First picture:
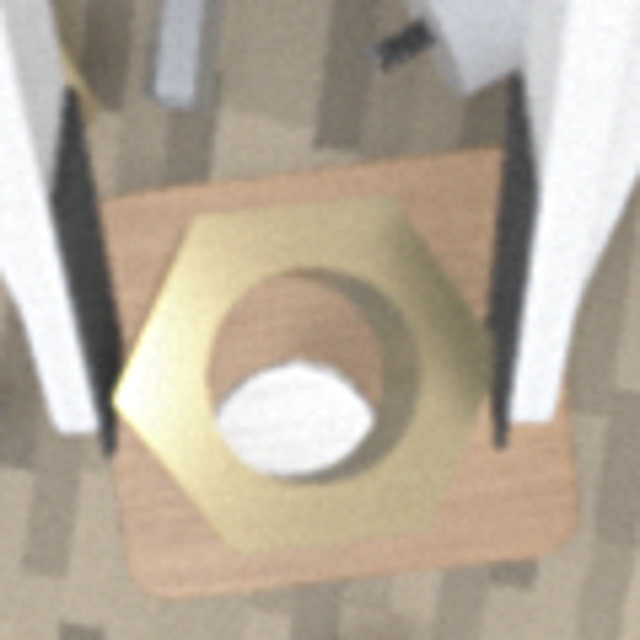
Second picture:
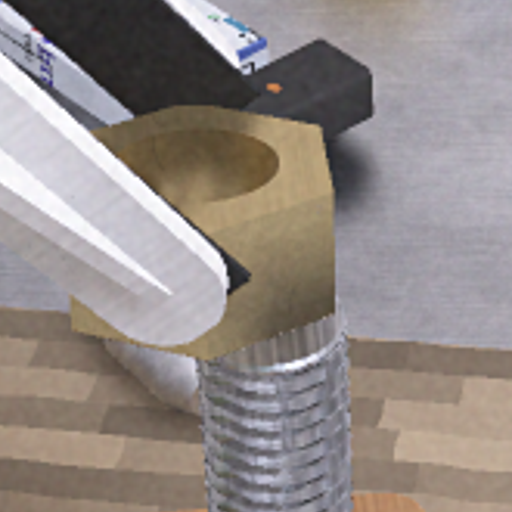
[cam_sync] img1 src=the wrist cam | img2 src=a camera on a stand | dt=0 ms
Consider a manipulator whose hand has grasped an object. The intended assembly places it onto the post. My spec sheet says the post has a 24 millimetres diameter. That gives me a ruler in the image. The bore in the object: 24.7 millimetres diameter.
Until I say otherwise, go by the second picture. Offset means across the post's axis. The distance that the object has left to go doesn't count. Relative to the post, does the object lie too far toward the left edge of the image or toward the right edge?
It lies too far toward the left edge.

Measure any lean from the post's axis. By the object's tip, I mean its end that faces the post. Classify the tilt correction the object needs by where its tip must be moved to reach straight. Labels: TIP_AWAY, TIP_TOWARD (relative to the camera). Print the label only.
TIP_AWAY

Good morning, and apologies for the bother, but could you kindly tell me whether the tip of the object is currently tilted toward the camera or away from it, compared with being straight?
Toward

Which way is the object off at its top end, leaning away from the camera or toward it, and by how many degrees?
Away from the camera, 10°
